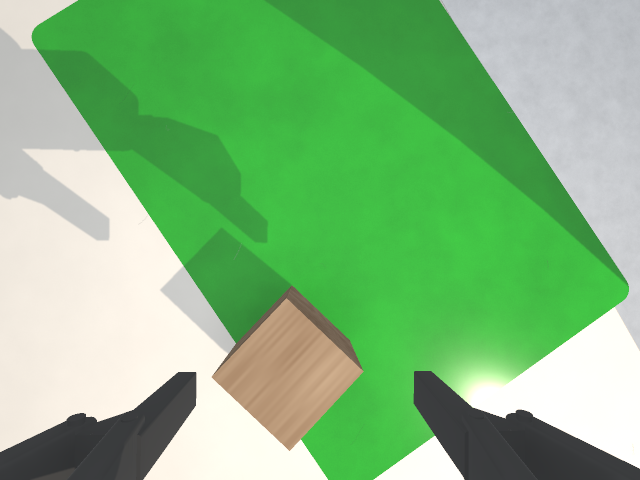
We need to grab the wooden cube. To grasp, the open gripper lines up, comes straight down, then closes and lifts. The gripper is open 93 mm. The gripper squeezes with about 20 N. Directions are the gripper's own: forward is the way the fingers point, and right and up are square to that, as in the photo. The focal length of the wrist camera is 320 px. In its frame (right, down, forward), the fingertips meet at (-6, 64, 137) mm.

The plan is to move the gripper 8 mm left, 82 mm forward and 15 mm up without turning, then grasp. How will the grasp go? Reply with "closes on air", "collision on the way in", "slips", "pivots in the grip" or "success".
slips

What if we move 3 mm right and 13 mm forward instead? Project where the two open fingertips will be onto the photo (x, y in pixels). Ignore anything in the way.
(212, 377) and (410, 376)

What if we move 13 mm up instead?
(197, 358) and (413, 358)

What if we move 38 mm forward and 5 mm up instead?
(219, 349) and (390, 349)
